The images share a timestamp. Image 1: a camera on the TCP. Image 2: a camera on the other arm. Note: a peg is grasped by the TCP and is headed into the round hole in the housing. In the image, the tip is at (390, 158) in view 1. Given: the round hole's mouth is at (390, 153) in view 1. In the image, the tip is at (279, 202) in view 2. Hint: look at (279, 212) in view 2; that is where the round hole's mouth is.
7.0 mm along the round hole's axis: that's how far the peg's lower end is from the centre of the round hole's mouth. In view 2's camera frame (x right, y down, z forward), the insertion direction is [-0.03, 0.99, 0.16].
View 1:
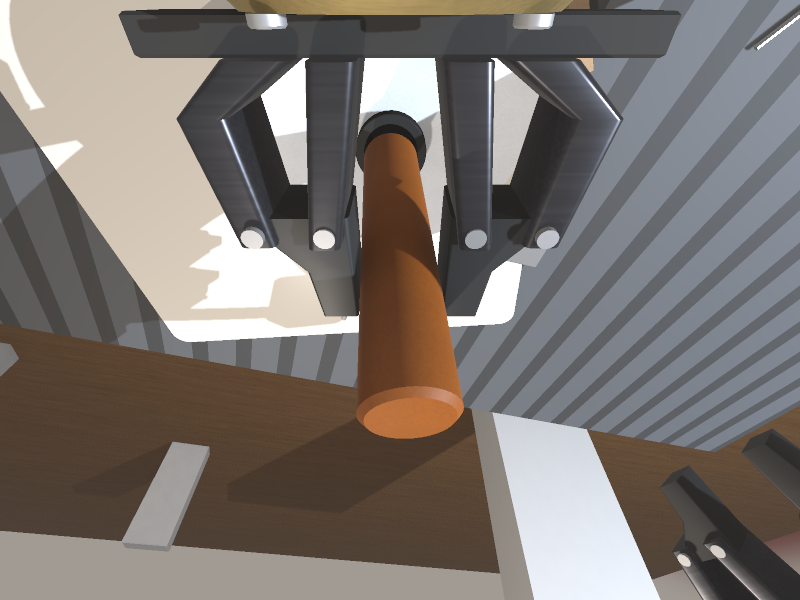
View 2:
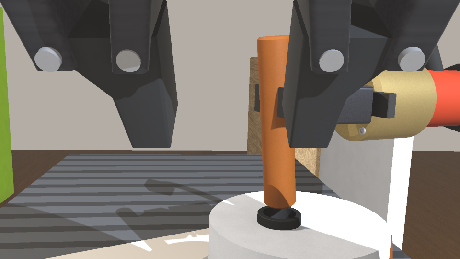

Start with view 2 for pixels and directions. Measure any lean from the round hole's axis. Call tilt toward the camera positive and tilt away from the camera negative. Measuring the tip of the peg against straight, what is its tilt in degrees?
-6°
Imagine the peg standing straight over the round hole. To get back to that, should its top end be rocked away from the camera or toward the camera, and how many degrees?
Away from the camera, 6 degrees.
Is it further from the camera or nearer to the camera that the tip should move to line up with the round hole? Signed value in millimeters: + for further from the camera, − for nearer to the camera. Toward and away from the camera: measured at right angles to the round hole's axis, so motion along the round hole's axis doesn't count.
0
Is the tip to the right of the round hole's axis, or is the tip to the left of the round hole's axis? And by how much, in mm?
0 mm
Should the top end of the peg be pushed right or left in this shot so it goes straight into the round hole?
Right.
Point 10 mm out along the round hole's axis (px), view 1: (390, 161)
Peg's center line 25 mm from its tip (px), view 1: (393, 190)
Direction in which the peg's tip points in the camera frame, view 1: [-0.05, -0.73, 0.68]
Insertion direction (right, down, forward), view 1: [0.00, -0.65, 0.76]
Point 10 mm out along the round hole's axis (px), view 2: (280, 198)
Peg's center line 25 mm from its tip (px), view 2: (278, 168)
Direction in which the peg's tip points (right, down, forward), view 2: [0.06, 0.96, 0.26]
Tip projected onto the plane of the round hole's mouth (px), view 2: (279, 212)
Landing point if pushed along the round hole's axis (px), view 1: (390, 152)
